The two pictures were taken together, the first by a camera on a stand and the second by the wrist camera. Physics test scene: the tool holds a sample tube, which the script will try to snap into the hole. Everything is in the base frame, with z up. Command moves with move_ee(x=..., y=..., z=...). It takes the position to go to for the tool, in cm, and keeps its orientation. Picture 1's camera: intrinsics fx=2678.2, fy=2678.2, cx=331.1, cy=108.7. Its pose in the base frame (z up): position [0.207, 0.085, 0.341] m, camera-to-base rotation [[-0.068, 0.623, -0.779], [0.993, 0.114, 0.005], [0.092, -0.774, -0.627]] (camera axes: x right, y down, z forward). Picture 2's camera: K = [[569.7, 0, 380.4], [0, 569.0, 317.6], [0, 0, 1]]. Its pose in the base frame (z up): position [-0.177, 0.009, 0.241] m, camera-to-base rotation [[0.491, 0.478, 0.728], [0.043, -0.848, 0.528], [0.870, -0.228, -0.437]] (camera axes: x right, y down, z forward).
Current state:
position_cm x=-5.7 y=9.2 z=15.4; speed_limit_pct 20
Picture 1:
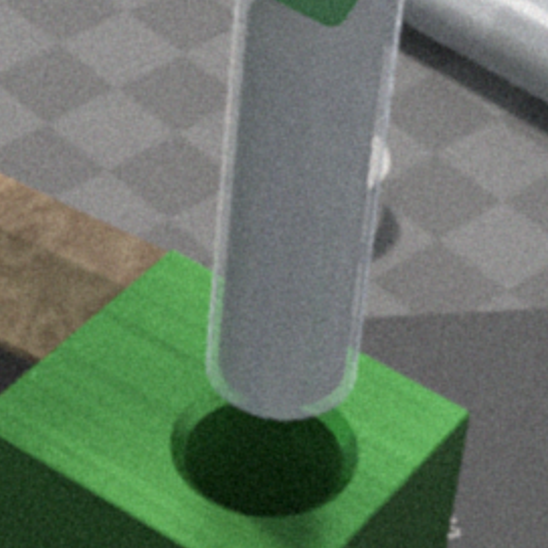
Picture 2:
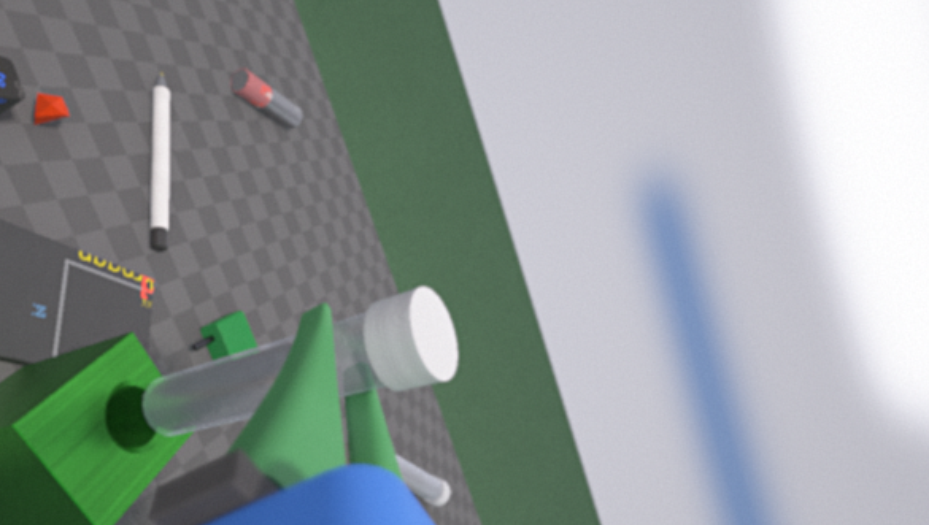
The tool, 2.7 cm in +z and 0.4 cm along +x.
move_ee(x=-5.3, y=9.2, z=18.1)

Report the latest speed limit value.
20%
